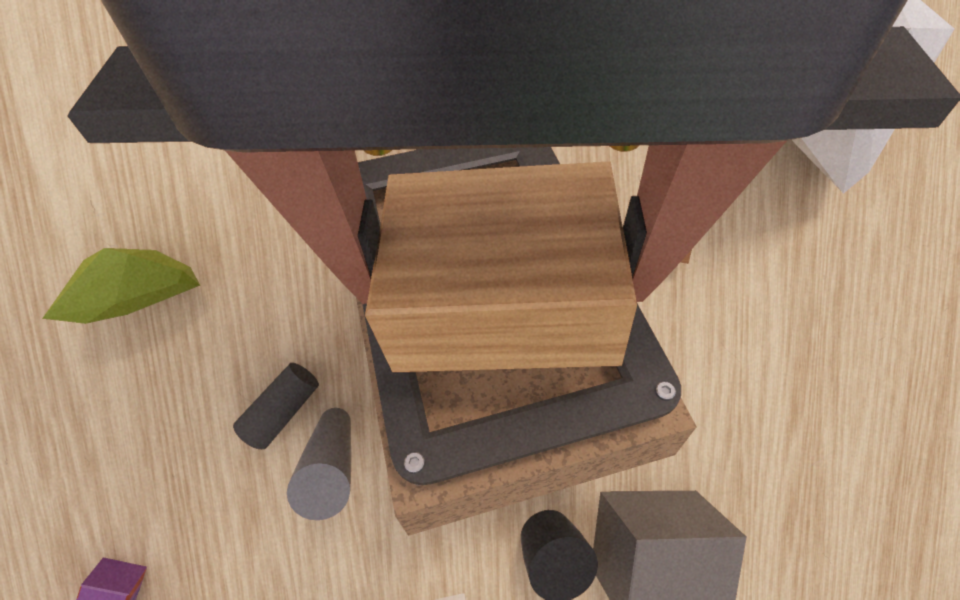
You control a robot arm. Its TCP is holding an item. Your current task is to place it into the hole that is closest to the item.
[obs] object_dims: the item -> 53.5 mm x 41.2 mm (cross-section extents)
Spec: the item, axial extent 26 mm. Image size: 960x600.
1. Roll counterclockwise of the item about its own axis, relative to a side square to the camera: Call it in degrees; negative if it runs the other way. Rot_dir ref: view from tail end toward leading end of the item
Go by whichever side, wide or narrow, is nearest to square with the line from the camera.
-4
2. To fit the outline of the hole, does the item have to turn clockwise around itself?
No
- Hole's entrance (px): (505, 337)
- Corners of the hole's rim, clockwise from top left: (399, 303), (567, 261), (623, 376), (429, 430)
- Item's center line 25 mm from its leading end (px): (498, 233)
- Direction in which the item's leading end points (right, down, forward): [0.09, 0.57, 0.81]
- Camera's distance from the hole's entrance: 15.4 cm
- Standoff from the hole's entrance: 19 mm
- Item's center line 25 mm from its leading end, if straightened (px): (504, 233)
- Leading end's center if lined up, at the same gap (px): (505, 298)
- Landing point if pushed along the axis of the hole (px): (504, 338)
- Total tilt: 3 degrees
